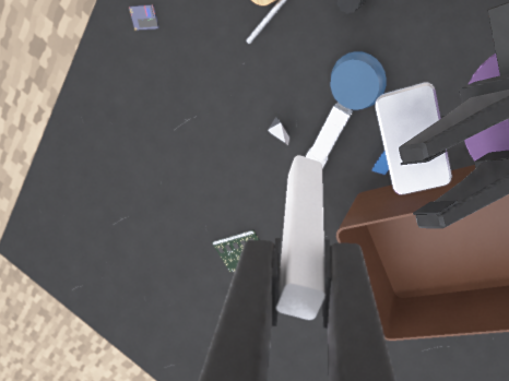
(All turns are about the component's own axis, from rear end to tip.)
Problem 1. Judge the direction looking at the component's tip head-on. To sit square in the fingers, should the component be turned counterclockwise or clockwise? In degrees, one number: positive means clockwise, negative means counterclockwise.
16

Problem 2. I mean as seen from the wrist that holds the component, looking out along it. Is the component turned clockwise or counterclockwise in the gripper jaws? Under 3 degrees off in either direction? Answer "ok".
Clockwise

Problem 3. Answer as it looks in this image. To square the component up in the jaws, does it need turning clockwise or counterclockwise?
Counterclockwise

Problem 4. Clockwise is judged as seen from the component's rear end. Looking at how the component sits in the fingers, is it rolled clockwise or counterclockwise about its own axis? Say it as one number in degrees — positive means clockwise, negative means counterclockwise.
16
